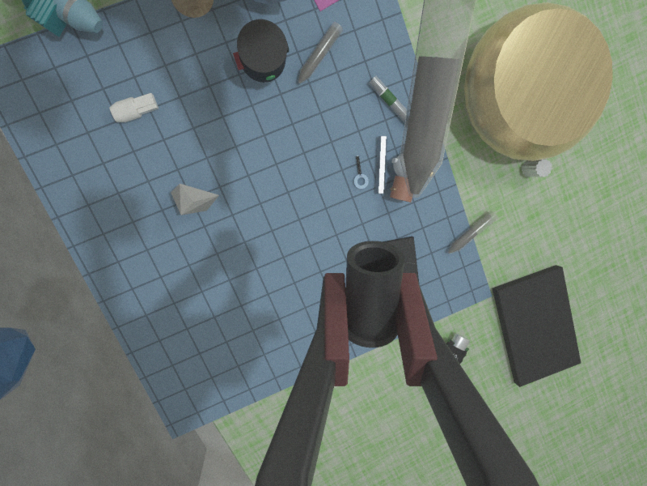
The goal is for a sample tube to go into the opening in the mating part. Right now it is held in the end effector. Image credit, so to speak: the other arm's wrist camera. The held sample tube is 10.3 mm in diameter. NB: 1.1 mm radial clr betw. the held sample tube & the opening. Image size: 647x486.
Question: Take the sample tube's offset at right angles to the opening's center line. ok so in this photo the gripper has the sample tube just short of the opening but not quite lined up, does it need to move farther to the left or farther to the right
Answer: farther to the left

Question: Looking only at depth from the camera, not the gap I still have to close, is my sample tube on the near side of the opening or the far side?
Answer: It's on the near side.

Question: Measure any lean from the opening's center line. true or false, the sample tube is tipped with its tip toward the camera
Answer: true

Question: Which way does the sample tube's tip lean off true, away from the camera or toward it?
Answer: Toward

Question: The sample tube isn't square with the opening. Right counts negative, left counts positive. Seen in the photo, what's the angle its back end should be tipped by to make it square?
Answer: 2.0°

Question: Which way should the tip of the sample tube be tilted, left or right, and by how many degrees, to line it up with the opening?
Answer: Right, 2.0 degrees

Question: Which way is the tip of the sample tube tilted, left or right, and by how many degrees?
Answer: Left, 2.0 degrees
